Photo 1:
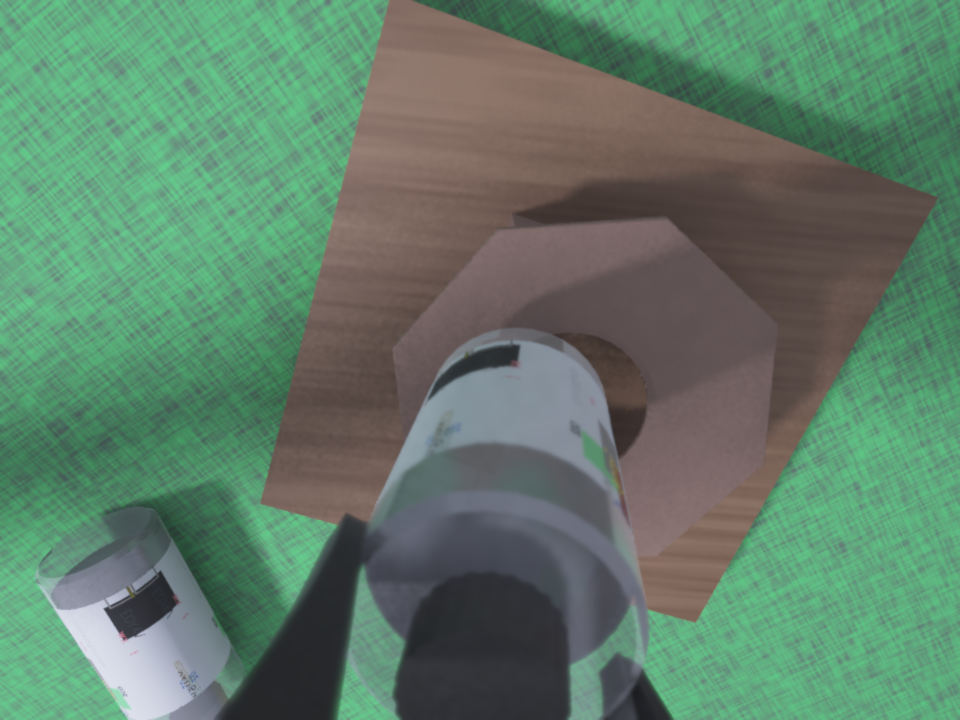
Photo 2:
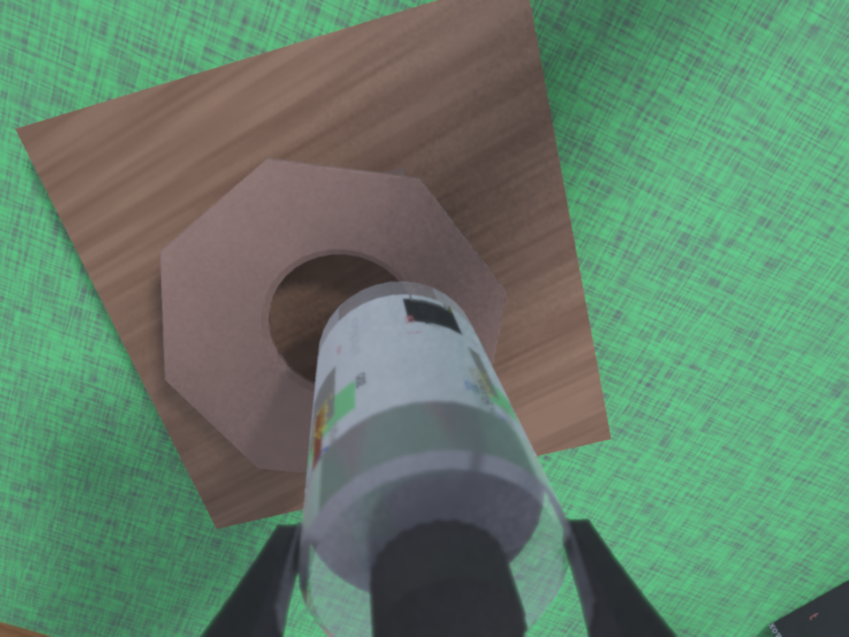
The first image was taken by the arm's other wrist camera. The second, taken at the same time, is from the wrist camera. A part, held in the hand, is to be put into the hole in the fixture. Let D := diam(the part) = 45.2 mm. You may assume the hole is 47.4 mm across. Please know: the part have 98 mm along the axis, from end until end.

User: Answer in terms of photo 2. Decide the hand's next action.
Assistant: Tilt the part's back end 6° left, pivoting on its leading end. Move the part 1.81 cm left and 0.43 cm farther from the camera. Then slide it straight in.
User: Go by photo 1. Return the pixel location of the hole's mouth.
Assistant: x=567, y=411
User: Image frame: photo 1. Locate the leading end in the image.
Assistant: x=517, y=410
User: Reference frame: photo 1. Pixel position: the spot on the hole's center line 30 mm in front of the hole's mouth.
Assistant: x=581, y=464
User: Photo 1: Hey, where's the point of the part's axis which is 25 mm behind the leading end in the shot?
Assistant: x=512, y=453
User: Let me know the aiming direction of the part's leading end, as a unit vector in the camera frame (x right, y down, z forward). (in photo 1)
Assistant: [0.09, -0.32, 0.94]
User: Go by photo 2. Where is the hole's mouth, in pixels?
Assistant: x=342, y=327
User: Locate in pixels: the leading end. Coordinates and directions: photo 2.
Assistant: x=398, y=353
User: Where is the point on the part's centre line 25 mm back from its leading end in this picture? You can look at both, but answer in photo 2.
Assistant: x=405, y=395
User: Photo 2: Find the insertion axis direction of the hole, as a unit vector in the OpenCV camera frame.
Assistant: [0.00, -0.38, 0.92]
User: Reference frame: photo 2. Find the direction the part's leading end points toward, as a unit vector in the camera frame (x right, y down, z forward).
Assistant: [-0.12, -0.38, 0.92]
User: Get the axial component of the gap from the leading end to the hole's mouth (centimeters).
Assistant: 2.03
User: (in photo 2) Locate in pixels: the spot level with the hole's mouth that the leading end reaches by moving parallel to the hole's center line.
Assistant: x=400, y=326
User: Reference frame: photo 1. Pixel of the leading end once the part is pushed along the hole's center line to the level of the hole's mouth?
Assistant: x=513, y=379
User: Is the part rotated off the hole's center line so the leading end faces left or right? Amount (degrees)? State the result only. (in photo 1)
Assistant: 5° right
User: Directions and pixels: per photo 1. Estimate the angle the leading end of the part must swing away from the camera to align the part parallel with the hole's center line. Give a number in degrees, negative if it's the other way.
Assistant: -5
